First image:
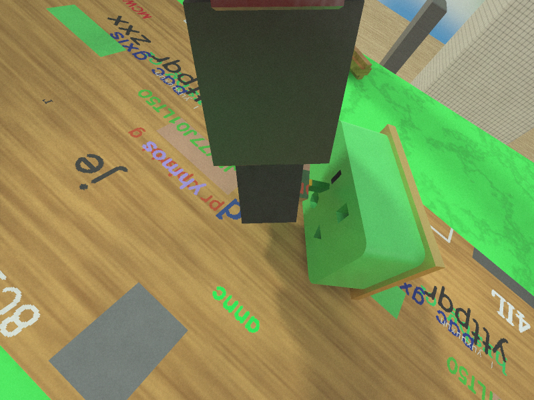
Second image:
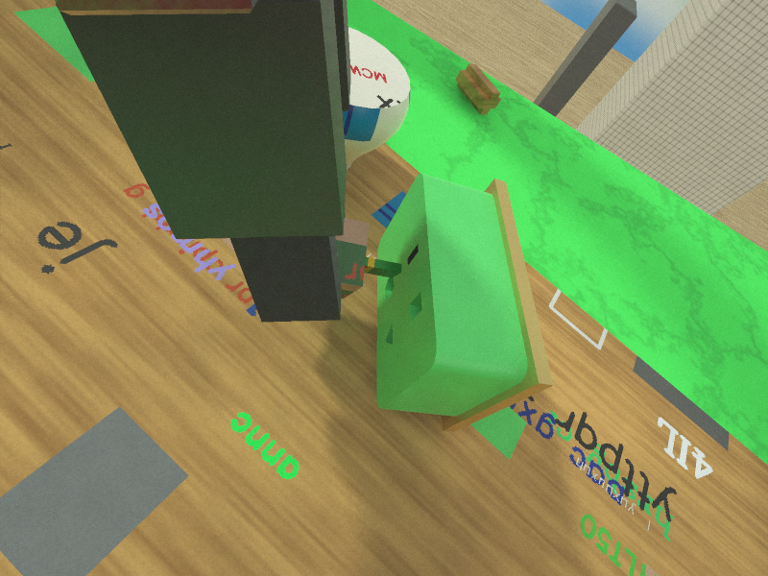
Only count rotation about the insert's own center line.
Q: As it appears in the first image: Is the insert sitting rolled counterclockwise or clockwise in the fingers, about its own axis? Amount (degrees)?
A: 28 degrees clockwise
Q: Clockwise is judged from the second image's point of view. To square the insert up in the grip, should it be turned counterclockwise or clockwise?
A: counterclockwise
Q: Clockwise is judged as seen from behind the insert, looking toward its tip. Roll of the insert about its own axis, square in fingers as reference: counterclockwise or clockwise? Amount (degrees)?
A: 28 degrees clockwise
